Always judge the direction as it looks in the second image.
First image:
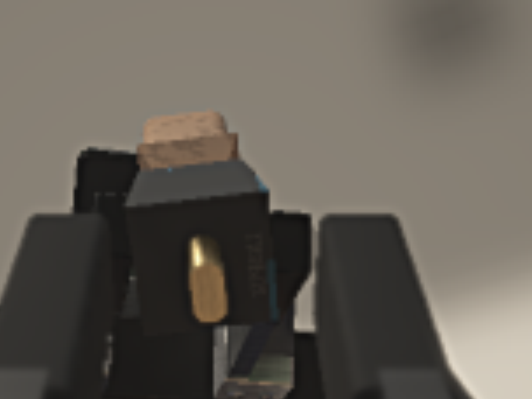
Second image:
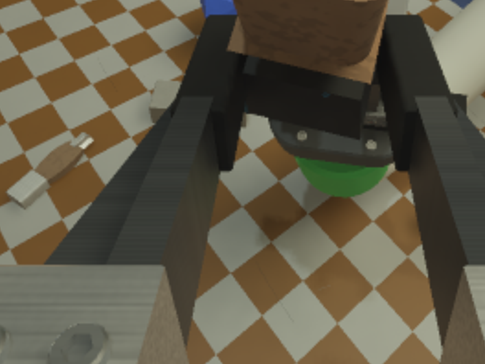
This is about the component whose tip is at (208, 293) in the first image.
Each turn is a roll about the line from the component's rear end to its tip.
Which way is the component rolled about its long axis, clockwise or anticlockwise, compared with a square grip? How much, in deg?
clockwise, 14°
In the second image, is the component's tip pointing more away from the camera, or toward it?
away
